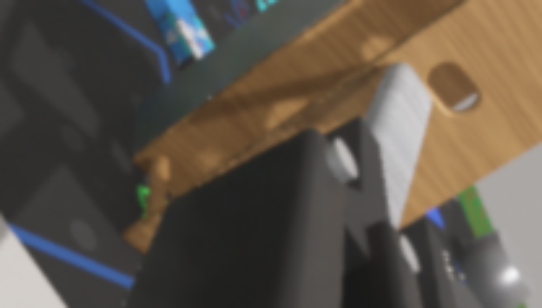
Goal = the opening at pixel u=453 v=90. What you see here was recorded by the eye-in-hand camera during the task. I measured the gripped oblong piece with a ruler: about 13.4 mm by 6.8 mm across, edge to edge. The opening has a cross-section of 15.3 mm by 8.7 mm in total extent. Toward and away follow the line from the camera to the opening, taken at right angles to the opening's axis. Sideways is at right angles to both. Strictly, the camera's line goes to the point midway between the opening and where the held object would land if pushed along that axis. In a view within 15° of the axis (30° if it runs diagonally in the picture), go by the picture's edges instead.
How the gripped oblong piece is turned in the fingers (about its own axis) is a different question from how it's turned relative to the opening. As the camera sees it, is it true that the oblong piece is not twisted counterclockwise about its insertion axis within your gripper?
No
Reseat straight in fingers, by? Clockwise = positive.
+7°
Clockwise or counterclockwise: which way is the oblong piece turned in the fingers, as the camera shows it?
counterclockwise
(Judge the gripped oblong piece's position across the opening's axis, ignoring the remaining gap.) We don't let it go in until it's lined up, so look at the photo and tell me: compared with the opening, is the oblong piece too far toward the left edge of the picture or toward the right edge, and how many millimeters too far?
Toward the left edge, 10 mm
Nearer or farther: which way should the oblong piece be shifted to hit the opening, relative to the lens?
Farther
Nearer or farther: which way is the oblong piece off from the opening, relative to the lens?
Nearer
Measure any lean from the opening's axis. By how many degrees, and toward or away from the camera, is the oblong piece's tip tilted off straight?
18 degrees, away from the camera.
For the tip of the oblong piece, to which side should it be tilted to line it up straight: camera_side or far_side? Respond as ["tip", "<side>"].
["tip", "camera_side"]
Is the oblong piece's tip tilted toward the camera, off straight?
No.
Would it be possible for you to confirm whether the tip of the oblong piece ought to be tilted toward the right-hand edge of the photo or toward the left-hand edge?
It ought to be tilted toward the left-hand edge.
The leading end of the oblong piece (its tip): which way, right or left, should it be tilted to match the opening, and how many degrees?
Left, 11°
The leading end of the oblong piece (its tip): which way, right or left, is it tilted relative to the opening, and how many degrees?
Right, 11°
